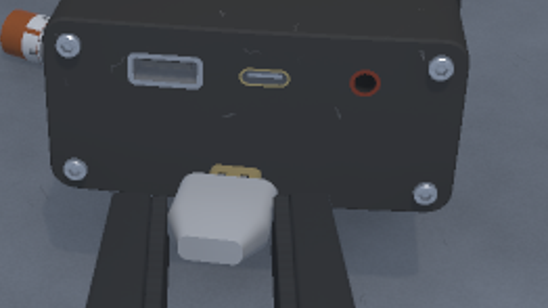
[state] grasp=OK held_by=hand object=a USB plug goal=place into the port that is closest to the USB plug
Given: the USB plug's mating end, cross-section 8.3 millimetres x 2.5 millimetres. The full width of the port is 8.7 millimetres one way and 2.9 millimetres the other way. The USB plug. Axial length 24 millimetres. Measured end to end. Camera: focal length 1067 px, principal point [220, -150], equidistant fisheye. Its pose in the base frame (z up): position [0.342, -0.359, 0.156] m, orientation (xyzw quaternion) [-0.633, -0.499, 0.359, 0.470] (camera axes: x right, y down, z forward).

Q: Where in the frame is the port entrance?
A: [264, 77]
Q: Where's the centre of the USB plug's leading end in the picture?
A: [236, 172]
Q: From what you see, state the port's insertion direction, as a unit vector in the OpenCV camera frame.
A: [0.11, -0.30, 0.95]
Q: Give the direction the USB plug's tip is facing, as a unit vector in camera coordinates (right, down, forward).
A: [0.17, -0.19, 0.97]
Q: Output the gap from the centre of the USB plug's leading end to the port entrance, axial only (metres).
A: 0.033
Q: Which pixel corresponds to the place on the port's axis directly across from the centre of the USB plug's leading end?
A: [249, 175]
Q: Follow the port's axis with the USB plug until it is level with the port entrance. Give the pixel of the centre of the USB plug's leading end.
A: [253, 74]
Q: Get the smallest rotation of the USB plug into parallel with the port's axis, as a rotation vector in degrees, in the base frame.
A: [2, 6, 3]
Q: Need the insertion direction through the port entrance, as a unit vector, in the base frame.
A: [-0.94, 0.35, 0.00]
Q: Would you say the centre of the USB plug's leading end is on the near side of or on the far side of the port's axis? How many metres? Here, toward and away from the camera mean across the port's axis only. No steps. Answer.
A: 0.000 m
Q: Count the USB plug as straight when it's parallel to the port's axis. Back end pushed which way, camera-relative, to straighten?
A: Away from the camera.
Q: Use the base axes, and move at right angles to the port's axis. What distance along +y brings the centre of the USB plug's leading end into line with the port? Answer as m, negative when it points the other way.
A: 0.002
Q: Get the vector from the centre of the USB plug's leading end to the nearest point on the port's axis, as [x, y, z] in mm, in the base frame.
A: [0.8, 2.0, -0.5]
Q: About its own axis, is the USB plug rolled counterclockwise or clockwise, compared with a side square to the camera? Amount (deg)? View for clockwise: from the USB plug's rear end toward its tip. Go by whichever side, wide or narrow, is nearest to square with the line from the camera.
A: 14.7° counterclockwise
